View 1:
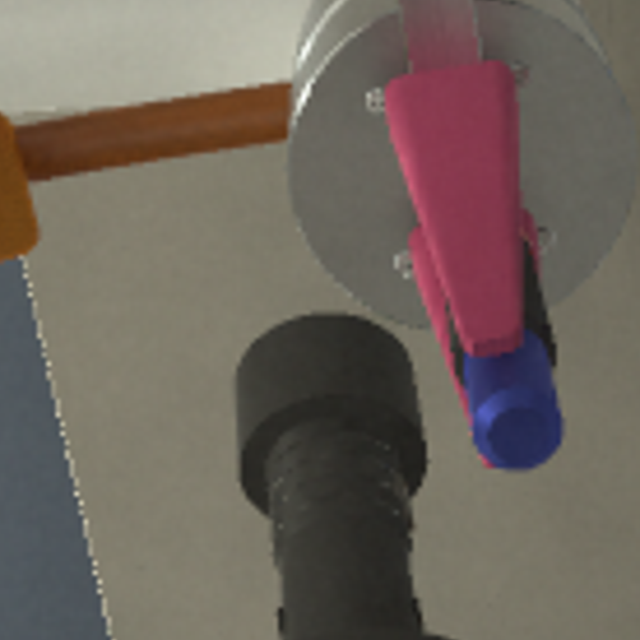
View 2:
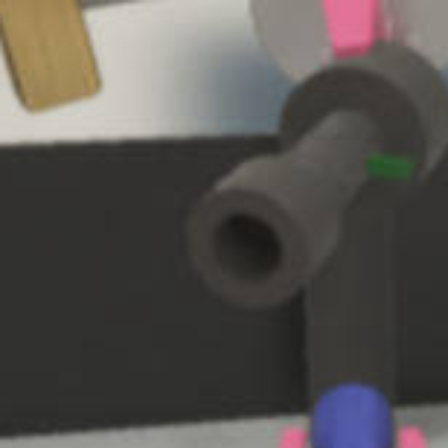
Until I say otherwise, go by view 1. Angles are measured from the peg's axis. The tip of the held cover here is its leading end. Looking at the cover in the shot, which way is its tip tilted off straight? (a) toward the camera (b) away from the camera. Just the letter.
a
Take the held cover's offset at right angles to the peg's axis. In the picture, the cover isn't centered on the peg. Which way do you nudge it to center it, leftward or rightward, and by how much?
Rightward, 24.9 mm
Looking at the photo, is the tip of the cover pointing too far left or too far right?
It's pointing too far left.
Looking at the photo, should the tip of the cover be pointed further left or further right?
It should be pointed further right.
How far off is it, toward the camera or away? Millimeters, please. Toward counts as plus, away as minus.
+15.9 mm
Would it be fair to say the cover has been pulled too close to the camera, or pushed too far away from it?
pulled
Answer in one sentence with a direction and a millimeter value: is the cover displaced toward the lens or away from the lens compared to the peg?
It is displaced 15.9 mm toward the lens.
